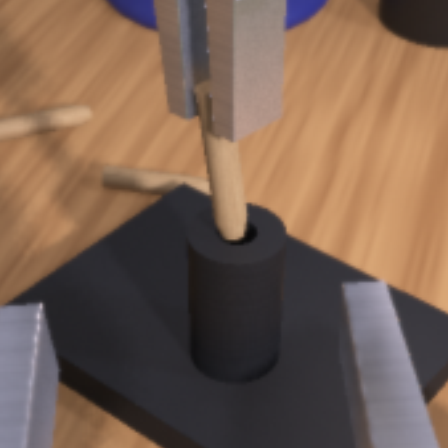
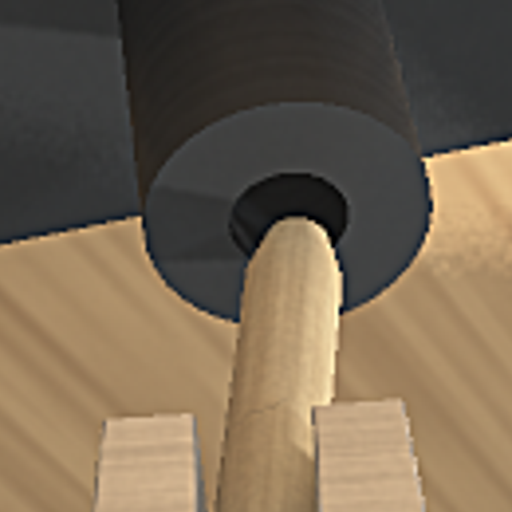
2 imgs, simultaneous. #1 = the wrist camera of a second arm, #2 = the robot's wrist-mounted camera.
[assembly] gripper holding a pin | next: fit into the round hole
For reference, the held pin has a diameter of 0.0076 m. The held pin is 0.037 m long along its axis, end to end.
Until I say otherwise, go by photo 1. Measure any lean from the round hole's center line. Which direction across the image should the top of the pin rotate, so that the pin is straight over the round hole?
Right

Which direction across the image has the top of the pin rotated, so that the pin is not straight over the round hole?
Left

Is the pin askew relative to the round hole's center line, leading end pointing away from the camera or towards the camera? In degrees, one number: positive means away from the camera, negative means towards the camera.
-8.2

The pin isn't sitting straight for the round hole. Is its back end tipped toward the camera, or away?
Away

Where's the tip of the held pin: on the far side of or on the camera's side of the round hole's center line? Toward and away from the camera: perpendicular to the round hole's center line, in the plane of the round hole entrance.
Camera's side

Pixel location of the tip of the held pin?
[233, 234]

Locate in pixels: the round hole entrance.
[237, 232]

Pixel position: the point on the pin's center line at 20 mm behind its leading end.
[222, 157]

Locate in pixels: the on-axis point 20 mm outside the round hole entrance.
[238, 161]

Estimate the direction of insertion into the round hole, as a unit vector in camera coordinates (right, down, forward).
[-0.04, 0.74, 0.67]

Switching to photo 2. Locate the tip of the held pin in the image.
[297, 241]

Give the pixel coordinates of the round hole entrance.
[289, 220]

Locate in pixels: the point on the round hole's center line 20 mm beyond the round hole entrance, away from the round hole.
[321, 393]

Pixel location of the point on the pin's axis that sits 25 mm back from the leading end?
[273, 467]

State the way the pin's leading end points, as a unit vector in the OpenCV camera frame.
[0.03, -0.71, 0.70]

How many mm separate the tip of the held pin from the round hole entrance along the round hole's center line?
1 mm

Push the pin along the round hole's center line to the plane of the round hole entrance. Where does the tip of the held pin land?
[296, 236]

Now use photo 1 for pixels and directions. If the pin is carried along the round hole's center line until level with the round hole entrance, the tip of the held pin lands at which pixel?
[233, 236]
